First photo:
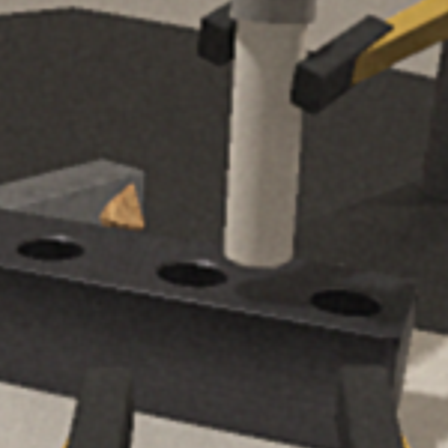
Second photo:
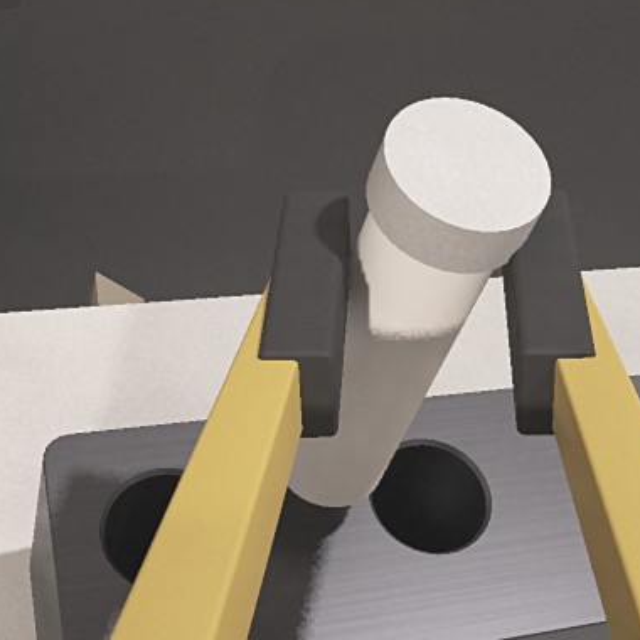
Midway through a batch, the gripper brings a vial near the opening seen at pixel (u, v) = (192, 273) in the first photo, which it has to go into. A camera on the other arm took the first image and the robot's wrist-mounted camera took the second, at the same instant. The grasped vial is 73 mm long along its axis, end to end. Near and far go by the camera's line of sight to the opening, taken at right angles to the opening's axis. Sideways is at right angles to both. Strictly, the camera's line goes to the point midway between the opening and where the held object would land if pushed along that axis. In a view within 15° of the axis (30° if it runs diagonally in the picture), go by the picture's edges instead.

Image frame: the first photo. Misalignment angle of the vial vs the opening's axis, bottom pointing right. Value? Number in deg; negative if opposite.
2
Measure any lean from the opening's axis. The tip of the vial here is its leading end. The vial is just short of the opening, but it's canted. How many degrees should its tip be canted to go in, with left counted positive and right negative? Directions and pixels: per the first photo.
+2°
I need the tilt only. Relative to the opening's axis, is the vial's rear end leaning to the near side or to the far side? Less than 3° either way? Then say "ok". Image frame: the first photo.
ok
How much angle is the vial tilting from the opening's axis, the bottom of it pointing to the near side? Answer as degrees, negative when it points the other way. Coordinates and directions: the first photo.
1
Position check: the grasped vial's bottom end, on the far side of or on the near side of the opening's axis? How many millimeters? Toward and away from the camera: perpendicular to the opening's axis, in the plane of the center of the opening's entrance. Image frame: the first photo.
Near side, 8.7 mm
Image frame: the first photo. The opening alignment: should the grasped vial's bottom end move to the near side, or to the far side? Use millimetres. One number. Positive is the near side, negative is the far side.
-8.7
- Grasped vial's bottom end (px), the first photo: [258, 257]
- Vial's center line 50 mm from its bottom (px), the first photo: [269, 73]
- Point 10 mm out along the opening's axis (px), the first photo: [195, 239]
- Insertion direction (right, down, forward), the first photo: [-0.08, 0.91, 0.41]
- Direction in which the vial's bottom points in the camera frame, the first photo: [-0.05, 0.92, 0.38]
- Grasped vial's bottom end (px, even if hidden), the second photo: [327, 458]
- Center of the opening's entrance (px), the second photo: [430, 494]
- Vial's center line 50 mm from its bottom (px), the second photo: [416, 271]
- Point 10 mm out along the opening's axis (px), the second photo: [446, 464]
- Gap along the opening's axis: 9.3 mm
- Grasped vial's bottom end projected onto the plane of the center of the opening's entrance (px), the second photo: [315, 487]
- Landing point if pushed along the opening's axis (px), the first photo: [255, 289]
